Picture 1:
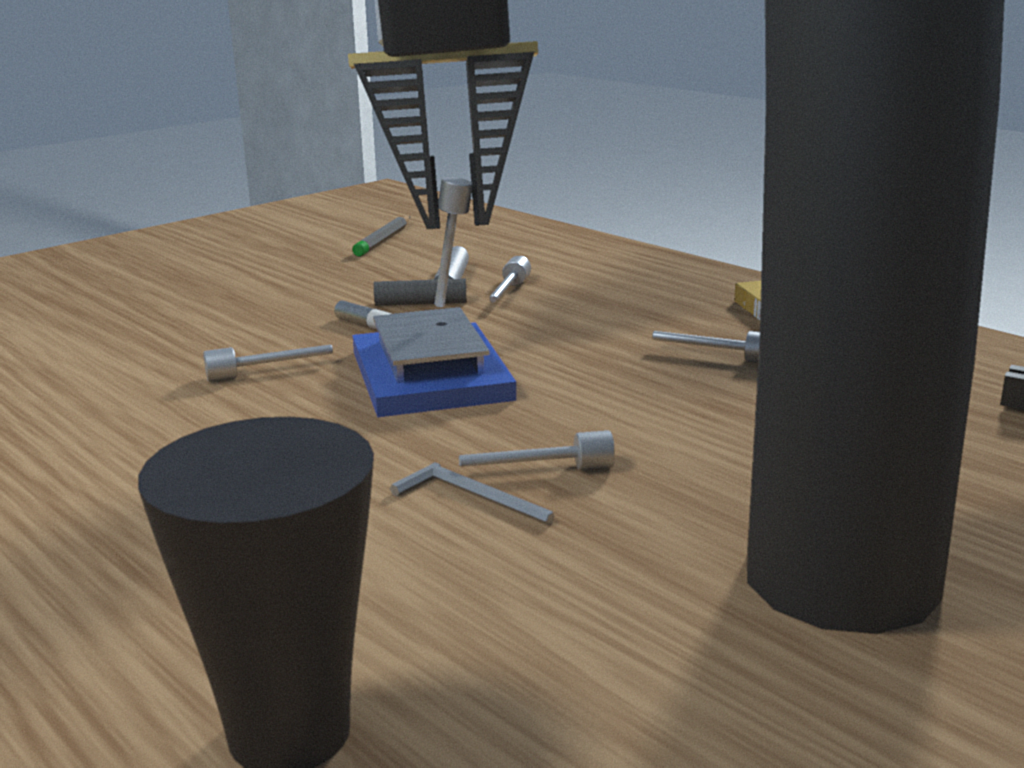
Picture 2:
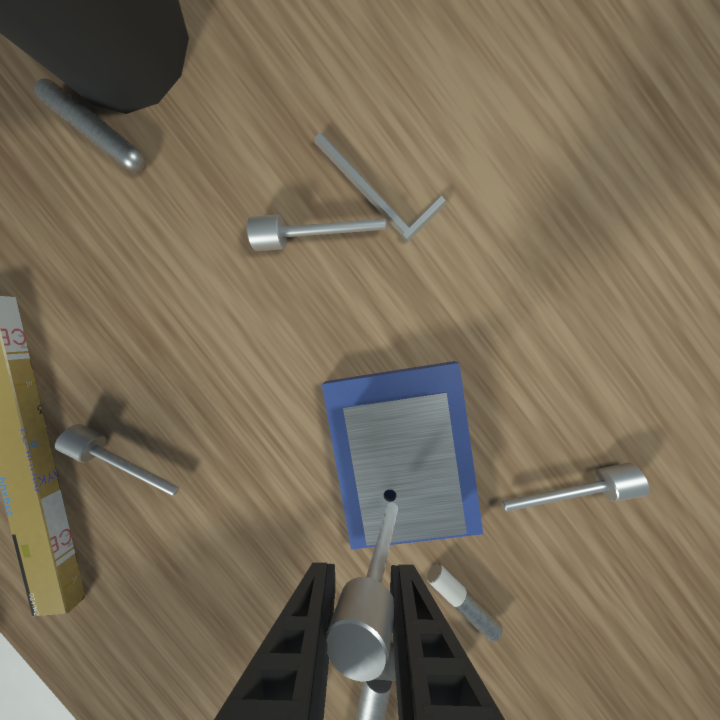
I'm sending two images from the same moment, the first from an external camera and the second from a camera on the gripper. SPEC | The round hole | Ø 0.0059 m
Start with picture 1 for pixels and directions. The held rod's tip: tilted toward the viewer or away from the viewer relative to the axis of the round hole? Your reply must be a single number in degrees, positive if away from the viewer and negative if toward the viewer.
-0.1
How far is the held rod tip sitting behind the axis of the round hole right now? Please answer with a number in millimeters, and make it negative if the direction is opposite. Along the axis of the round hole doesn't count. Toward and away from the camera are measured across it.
0.0
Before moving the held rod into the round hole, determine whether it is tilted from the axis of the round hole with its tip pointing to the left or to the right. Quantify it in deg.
left, 10.2°
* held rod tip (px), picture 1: [439, 305]
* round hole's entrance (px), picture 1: [441, 323]
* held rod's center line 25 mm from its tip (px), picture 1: [446, 257]
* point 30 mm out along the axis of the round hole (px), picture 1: [439, 265]
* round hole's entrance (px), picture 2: [390, 495]
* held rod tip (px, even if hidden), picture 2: [392, 507]
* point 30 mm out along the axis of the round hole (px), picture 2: [392, 538]
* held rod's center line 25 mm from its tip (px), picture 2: [382, 546]
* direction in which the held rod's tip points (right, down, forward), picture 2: [0.23, -0.09, 0.97]
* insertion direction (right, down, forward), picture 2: [0.06, -0.09, 0.99]
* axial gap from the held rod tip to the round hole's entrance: 9.6 mm
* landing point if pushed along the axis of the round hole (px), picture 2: [391, 495]
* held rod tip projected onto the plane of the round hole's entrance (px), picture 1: [440, 324]
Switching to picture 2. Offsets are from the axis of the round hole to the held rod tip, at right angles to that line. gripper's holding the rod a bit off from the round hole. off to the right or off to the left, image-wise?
to the right
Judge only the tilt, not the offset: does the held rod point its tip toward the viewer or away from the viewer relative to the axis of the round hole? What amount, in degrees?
away, 0.9°
